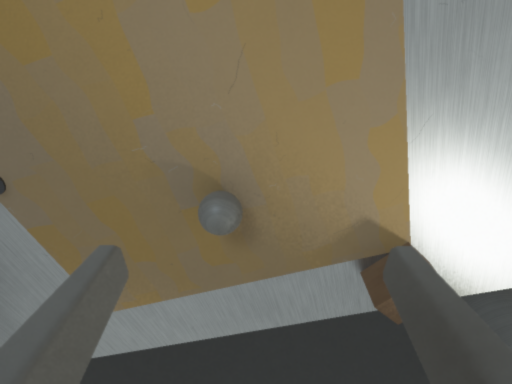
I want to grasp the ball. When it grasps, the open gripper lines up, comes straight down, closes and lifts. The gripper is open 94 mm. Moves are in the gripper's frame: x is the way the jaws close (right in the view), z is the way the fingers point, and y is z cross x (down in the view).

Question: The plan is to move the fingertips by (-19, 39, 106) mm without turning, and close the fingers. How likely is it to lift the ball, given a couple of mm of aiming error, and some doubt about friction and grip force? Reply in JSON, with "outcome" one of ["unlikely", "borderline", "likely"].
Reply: {"outcome": "unlikely"}

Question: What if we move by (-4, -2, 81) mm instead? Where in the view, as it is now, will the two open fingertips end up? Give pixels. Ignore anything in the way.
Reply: (172, 160) and (327, 161)
